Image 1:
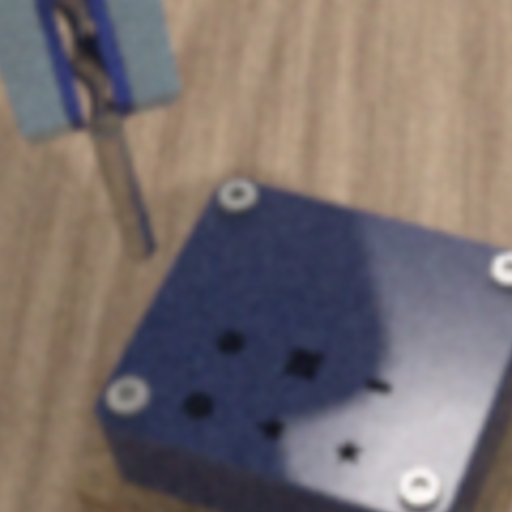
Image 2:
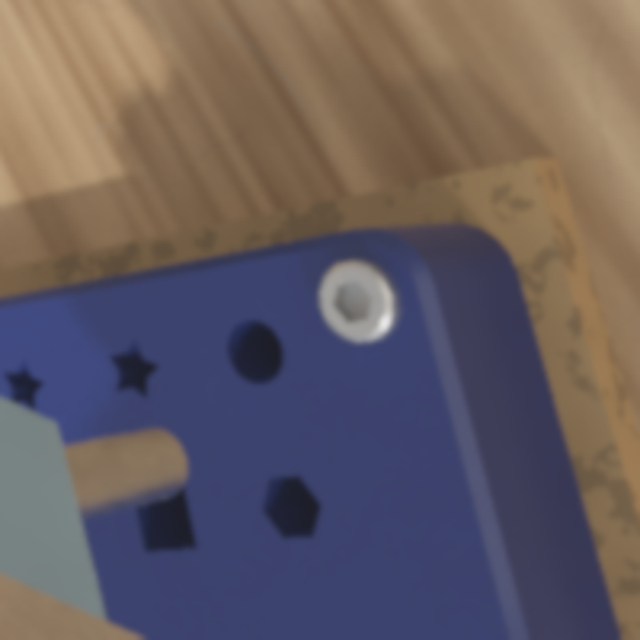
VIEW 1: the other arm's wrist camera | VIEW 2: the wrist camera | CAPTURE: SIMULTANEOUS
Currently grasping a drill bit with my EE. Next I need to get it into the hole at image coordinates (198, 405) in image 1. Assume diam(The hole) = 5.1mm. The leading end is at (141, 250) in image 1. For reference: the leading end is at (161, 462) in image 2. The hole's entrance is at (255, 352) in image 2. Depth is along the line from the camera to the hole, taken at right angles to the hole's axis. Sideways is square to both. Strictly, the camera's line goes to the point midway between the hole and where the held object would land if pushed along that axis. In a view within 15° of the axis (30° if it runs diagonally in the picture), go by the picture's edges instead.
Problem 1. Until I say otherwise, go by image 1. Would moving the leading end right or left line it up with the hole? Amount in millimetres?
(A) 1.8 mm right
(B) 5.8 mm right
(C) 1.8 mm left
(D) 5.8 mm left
A

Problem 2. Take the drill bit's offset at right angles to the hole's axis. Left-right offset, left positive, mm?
1.8 mm

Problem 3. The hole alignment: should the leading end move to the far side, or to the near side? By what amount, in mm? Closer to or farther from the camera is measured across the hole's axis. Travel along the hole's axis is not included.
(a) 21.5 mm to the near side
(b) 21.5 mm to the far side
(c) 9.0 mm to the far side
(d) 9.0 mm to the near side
d

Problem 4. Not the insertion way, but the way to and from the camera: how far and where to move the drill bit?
9.0 mm closer to the camera
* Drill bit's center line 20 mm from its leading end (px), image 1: (113, 154)
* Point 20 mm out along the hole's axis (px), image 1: (177, 329)
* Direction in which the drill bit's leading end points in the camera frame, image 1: [0.06, 0.47, 0.88]
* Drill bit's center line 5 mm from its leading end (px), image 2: (120, 471)
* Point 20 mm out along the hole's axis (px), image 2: (118, 373)
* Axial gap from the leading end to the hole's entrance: 27.5 mm
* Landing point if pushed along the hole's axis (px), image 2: (352, 418)
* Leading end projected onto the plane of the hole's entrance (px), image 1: (173, 361)

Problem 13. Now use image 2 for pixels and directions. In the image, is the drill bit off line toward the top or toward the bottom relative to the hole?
Toward the bottom

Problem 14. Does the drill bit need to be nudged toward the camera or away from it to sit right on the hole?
Away from it

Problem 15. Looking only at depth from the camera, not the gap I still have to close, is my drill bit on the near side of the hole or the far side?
It's on the near side.
